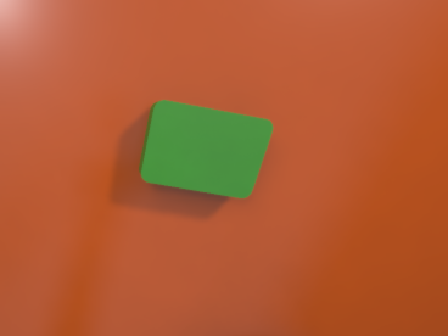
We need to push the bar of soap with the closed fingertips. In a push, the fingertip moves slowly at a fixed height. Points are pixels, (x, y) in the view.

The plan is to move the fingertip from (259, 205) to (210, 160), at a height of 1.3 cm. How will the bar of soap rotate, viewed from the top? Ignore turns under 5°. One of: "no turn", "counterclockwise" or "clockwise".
no turn
